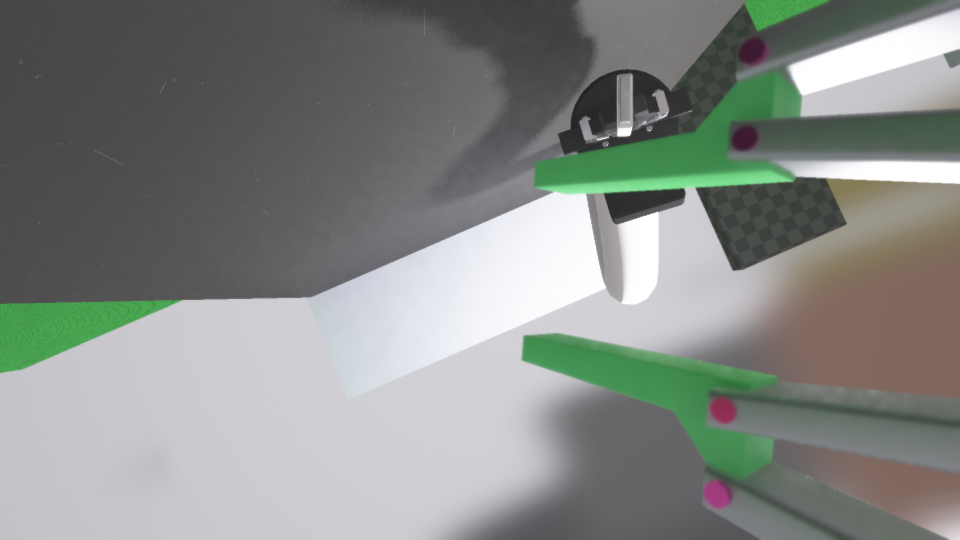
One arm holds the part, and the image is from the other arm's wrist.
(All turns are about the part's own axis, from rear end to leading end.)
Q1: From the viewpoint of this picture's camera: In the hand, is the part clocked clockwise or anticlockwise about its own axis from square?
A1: Clockwise
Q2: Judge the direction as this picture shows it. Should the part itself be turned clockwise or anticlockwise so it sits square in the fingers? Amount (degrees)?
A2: 16° anticlockwise
